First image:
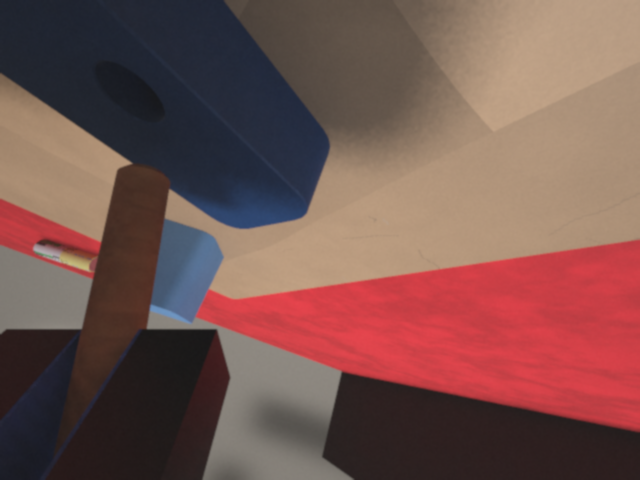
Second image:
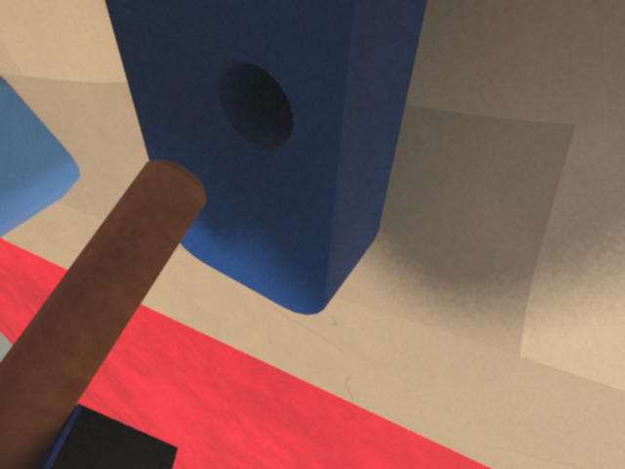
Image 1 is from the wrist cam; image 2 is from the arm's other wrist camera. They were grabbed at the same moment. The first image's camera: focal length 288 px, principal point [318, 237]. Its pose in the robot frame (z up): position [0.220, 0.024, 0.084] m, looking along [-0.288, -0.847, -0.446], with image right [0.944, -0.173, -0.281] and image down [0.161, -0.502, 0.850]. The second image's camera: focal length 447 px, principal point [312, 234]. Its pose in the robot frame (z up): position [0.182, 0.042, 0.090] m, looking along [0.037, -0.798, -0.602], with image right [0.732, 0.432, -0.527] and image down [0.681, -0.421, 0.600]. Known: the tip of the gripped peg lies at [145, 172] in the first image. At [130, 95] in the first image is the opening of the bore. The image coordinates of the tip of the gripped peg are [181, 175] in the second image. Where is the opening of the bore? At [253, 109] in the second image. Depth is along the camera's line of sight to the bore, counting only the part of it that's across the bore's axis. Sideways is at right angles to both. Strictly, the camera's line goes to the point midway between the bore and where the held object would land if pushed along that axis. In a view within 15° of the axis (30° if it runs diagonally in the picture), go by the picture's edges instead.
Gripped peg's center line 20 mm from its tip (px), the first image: [128, 264]
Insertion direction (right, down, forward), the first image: [0.28, -0.85, 0.45]
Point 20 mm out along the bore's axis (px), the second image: [138, 191]
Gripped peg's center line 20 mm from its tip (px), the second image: [98, 296]
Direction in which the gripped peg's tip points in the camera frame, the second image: [0.43, -0.83, 0.37]
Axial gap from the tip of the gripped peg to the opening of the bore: 7 mm
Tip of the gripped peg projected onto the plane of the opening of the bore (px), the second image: [214, 151]
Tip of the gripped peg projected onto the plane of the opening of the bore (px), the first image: [163, 148]

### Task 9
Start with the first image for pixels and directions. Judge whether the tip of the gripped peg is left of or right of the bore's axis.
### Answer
Right

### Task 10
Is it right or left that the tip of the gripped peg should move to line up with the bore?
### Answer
Left

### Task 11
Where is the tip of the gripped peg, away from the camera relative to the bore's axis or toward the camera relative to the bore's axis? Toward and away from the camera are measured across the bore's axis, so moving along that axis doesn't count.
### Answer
Away

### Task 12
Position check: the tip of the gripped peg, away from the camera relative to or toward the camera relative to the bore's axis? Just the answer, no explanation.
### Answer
Away

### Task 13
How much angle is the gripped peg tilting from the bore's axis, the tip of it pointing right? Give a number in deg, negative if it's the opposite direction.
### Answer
-19

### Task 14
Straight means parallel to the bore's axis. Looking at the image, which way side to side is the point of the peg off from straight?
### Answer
Left

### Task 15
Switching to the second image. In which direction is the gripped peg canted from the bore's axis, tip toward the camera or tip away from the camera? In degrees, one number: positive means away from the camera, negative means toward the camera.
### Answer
-9

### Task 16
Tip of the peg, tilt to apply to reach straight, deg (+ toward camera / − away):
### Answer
-9°

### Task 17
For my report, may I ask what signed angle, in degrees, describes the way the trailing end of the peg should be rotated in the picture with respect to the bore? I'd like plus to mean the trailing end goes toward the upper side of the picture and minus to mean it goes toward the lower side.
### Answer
+17°

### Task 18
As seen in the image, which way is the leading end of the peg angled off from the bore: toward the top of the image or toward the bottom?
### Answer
top
